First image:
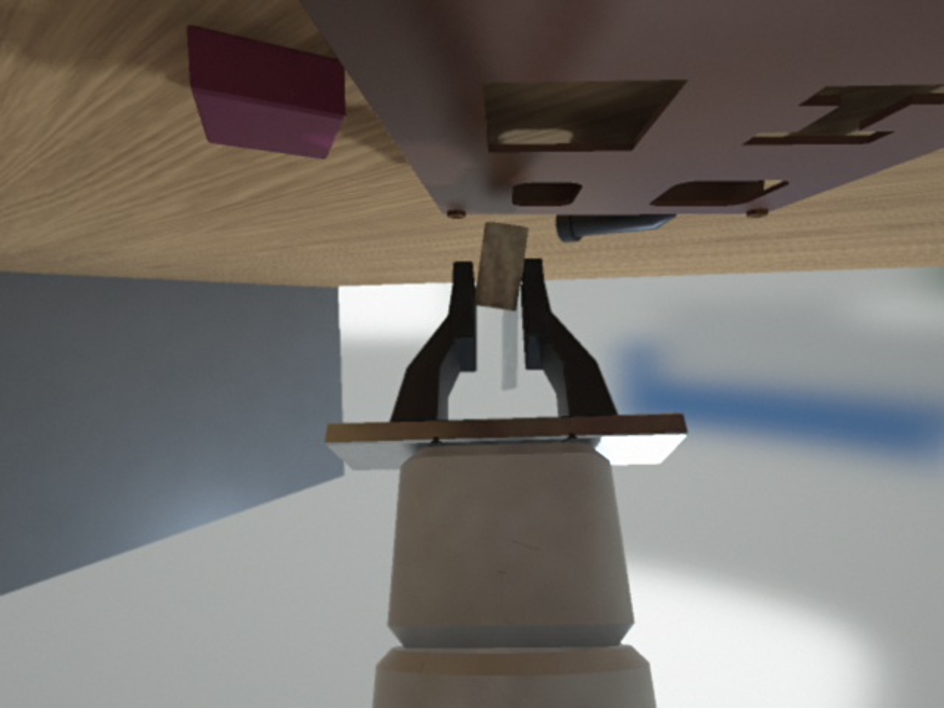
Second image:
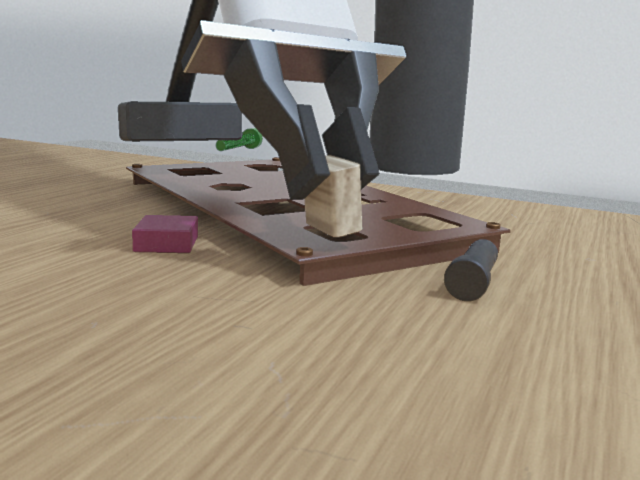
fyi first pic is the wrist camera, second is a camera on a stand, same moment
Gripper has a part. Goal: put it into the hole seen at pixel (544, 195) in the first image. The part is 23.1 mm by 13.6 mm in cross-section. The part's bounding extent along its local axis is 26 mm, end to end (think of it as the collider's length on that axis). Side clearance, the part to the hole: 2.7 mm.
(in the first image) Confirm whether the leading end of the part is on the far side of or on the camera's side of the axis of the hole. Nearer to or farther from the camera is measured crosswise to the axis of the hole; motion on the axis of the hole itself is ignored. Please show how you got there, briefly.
The first image: leading end at (506, 229), hole at (544, 195)
The second image: leading end at (333, 226), hole at (335, 232)
Let g be the gap along the axis, d the offset away from the first image's camera, and s the offset to the right in the first image
s ≈ -11.5 mm
In the first image it looks 10.1 mm out along the axis: 0.97 g + 0.23 d + 0.01 s = 10.1
In the second image it looks -0.7 mm across the axis (right is positive): 0.59 d + 0.8 s = -0.7
Solving: g = 7.1 mm, d = 14.4 mm
Final answer: Far side
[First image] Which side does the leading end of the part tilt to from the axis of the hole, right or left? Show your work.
Leading end at (506, 229)
20 mm back along its center line: (497, 291)
If it were straight, that would be at (505, 291)
The difference has a component of 8.2 px left
At about 3.02 px/mm, that's 8.2 / 3.02 = 2.7 mm
Its tail end leans asin(2.7 / 20) = 8° that way, so its leading end points right
Final answer: Right
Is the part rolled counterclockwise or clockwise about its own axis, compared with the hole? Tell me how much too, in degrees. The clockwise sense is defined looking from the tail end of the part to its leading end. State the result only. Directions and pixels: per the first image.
Clockwise, 1°
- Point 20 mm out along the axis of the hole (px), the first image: (543, 265)
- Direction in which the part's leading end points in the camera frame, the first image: [0.14, -0.98, -0.13]
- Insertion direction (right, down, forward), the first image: [0.01, -0.99, -0.11]
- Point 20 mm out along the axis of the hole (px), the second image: (337, 185)
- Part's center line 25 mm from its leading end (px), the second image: (329, 163)
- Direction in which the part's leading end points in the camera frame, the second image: [0.06, 0.93, 0.35]
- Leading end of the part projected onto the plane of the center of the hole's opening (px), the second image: (332, 244)
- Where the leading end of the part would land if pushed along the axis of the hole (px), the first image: (506, 207)
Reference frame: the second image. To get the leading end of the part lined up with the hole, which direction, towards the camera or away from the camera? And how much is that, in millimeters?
Away, 18.3 mm
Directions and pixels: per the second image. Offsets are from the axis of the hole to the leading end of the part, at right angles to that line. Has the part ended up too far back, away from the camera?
No
